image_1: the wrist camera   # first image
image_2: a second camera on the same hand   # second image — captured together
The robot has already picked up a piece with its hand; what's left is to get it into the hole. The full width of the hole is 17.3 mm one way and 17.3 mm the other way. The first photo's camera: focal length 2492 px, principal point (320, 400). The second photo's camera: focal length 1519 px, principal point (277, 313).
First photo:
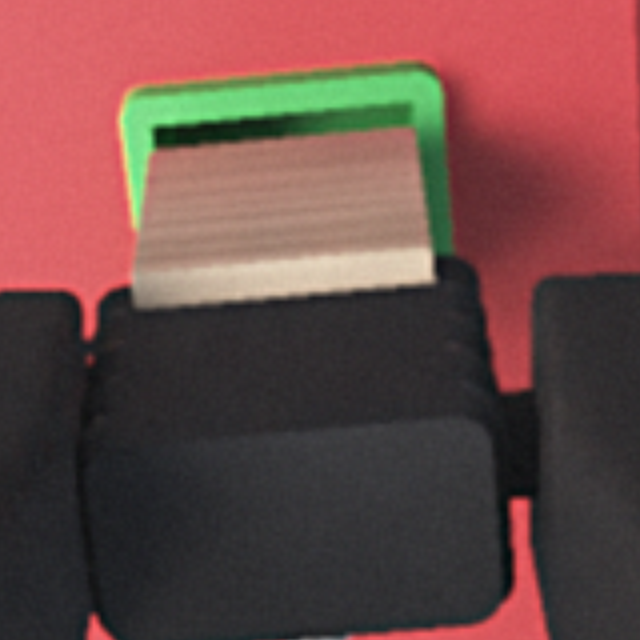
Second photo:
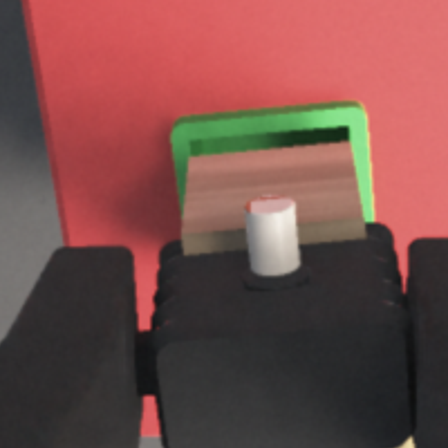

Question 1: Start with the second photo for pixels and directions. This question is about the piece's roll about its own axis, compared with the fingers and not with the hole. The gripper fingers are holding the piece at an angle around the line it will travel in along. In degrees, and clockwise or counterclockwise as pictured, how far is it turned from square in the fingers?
4 degrees, counterclockwise

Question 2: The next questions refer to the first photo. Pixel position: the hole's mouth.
(294, 235)

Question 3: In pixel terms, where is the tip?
(294, 248)

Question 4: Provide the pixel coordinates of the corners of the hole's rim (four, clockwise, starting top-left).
(149, 125), (412, 100), (432, 340), (181, 363)

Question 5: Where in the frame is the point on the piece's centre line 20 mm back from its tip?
(295, 376)

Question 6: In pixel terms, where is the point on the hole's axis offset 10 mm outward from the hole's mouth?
(294, 294)

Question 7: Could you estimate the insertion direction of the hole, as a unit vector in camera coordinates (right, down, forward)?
[-0.01, -0.44, 0.90]

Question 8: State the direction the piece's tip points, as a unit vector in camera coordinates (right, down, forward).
[-0.01, -0.43, 0.90]

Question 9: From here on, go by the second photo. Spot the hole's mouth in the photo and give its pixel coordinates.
(276, 206)

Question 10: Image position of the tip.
(277, 215)

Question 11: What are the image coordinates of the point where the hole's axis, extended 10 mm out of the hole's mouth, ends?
(278, 243)

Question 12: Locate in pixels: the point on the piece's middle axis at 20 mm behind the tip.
(280, 295)

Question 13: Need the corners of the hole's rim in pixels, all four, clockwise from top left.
(189, 140), (349, 124), (361, 270), (207, 285)

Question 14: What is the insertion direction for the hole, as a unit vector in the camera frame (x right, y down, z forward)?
[-0.02, -0.44, 0.90]

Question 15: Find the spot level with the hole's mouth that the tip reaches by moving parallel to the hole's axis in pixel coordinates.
(277, 207)

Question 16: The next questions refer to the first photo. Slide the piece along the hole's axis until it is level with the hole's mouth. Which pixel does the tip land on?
(293, 234)
